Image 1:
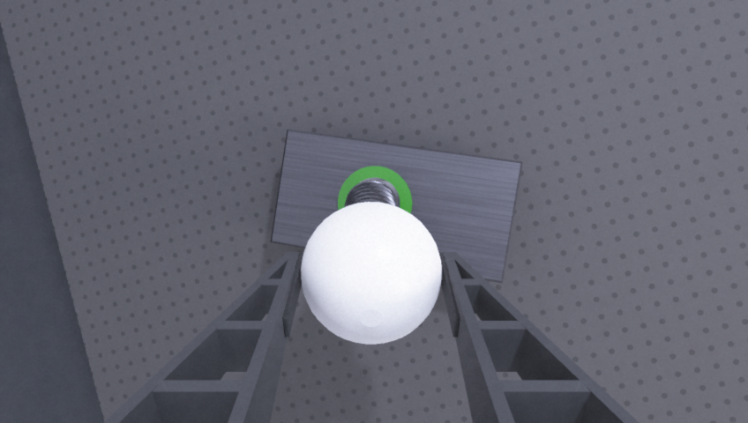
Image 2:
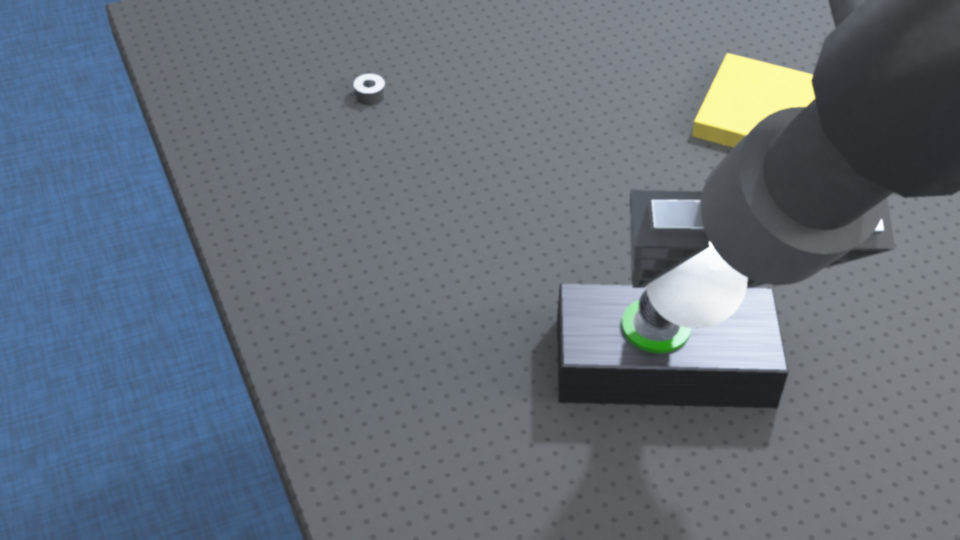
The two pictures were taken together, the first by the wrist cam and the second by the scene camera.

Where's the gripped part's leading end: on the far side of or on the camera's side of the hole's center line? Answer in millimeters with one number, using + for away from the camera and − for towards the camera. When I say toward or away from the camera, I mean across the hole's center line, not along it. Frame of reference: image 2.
0
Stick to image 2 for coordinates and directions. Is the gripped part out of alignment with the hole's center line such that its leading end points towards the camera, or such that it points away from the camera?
away
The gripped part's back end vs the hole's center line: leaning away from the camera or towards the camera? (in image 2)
towards
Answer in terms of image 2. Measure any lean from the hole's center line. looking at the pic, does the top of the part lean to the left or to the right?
right
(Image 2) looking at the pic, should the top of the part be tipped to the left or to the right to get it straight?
left
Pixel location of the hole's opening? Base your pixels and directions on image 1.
(374, 203)
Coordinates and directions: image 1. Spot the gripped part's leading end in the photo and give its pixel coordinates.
(371, 203)
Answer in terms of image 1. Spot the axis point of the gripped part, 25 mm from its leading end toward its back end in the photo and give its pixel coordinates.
(371, 228)
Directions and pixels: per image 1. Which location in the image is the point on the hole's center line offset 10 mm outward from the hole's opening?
(371, 203)
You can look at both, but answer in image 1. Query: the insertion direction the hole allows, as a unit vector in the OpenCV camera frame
[0.14, -0.01, 0.99]
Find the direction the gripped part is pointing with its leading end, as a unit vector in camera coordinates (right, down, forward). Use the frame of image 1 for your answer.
[0.00, -0.46, 0.89]
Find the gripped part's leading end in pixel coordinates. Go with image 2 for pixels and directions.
(659, 308)
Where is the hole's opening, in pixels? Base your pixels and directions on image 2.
(656, 323)
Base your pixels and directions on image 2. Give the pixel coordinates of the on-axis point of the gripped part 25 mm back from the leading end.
(674, 295)
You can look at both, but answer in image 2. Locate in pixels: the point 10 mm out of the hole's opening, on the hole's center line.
(658, 311)
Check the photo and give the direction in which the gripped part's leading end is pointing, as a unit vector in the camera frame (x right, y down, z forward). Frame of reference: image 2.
[-0.19, 0.30, 0.94]
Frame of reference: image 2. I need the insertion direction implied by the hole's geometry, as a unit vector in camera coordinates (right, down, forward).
[-0.01, 0.69, 0.73]
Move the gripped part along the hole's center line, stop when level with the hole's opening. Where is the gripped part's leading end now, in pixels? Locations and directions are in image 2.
(656, 323)
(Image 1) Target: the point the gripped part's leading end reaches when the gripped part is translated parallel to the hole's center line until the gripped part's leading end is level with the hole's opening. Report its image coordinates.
(374, 203)
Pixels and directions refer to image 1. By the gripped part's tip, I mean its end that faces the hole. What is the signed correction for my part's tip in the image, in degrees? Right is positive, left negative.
7°
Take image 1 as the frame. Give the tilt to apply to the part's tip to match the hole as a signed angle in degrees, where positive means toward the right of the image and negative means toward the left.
+7°
